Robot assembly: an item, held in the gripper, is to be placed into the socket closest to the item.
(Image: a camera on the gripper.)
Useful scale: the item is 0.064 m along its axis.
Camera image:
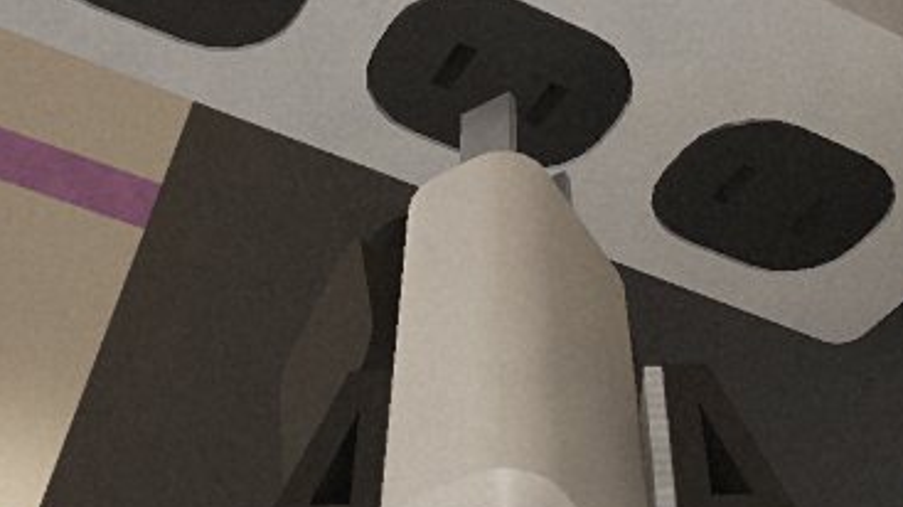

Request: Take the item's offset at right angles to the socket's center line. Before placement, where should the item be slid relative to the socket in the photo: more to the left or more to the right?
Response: It should be slid more to the left.

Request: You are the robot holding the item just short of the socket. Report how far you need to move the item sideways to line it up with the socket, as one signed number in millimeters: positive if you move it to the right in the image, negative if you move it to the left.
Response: -2.1 mm
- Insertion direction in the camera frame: [-0.01, -0.70, 0.71]
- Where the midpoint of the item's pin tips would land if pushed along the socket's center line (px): (517, 86)

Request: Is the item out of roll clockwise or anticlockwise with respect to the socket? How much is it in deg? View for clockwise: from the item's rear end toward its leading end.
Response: 30° clockwise

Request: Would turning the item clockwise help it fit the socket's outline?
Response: No.
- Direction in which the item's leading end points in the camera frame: [-0.03, -0.56, 0.83]

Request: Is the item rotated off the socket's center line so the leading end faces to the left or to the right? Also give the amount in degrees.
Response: 1° left

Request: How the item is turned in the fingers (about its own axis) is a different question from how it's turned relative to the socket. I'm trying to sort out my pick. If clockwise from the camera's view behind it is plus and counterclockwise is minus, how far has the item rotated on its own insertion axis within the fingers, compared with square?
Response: -29°

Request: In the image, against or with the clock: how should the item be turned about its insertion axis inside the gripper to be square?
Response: with the clock
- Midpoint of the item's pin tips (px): (517, 145)

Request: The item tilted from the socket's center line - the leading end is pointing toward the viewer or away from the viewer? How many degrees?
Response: 11° away

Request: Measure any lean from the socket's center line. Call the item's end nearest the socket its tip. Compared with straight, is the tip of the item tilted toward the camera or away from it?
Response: The tip is tilted 11° away from the camera.
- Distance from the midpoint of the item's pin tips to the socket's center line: 2.1 mm
